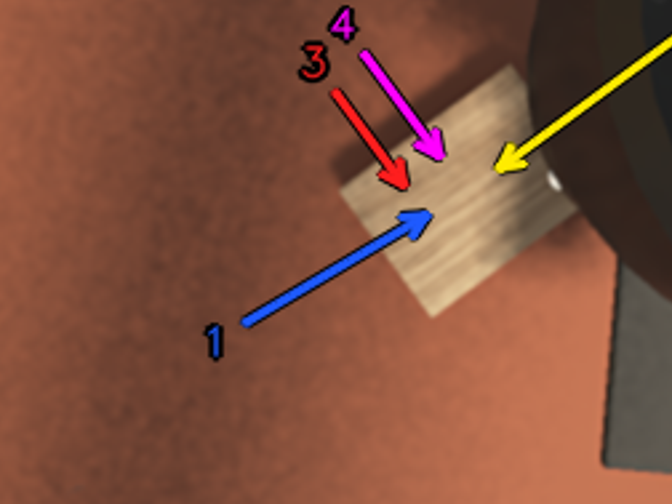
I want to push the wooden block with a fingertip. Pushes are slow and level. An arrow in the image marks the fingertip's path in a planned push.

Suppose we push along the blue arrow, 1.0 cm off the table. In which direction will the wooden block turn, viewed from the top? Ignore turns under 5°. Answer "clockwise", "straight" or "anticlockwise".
straight
